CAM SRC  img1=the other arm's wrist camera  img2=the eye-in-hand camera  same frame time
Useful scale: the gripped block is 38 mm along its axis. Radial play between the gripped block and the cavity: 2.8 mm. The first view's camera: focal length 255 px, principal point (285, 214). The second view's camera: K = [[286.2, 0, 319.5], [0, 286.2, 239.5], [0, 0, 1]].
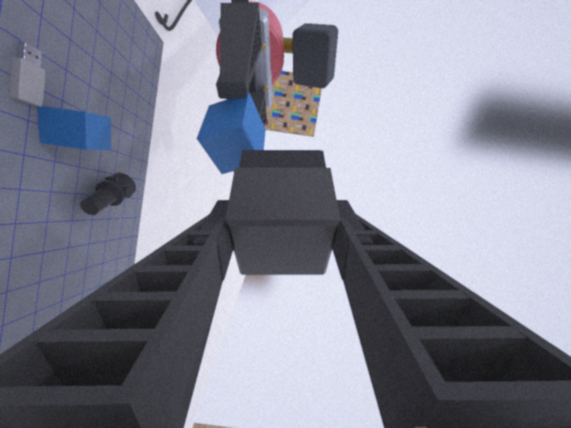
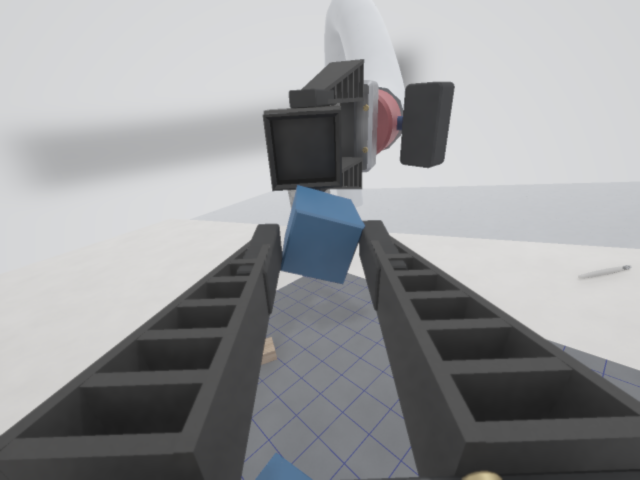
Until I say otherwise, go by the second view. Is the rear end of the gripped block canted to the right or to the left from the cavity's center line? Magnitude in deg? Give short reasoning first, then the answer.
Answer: Leading end at (317, 217)
30 mm back along its center line: (320, 242)
If it were straight, that would be at (318, 243)
The difference has a component of 1.3 px to the right
At about 2.35 px/mm, that's 1.3 / 2.35 = 0.6 mm
Its rear end leans asin(0.6 / 30) = 1° that way, so its leading end points to the left
So: 1 deg right
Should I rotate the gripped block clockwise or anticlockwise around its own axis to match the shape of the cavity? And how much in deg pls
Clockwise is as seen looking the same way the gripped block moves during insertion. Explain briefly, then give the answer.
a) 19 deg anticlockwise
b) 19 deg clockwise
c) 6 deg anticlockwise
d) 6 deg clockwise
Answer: Across its leading end, its midline runs from (292, 211) to (340, 223)
Matched to the cavity, that would run from (291, 218) to (342, 215)
So it's rolled about 19° clockwise
So: a
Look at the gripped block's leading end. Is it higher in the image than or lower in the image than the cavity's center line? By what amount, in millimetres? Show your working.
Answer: Leading end at (317, 217), cavity at (304, 153)
Gap along the axis ≈ 18.2 mm
Pushed straight in, it lands at (316, 205)
Its miss has a component of 52.7 px toward the bottom of the picture
Scale that way ≈ 1.79 px/mm
Offset = 52.7 / 1.79 = 29.4 mm
So: 29.4 mm lower
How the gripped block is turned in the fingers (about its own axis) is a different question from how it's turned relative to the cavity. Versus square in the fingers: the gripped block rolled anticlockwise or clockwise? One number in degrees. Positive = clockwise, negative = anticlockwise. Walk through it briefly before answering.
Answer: Across its leading end, its midline runs from (292, 211) to (340, 223)
Square in the fingers, that would run from (291, 218) to (342, 216)
So it's rolled about 18° clockwise
So: 18
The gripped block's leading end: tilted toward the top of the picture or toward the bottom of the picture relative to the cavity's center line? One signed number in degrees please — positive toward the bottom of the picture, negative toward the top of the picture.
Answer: 1
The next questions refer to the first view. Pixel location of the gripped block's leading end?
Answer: (230, 152)
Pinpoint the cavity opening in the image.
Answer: (282, 180)
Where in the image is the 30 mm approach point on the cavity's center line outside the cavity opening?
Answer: (282, 147)
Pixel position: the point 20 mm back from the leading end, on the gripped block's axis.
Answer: (235, 132)
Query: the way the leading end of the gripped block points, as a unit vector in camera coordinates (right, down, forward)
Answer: [0.00, 0.78, -0.63]
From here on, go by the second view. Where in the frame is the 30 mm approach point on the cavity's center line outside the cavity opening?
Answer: (303, 164)
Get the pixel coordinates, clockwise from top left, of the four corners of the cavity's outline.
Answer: (269, 120), (335, 116), (337, 182), (276, 185)
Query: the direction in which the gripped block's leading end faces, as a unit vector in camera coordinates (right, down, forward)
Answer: [-0.05, -0.42, 0.90]
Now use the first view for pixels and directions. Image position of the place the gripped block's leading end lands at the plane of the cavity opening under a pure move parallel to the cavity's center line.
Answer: (226, 173)
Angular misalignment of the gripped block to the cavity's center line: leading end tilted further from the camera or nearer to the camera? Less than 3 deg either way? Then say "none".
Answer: none
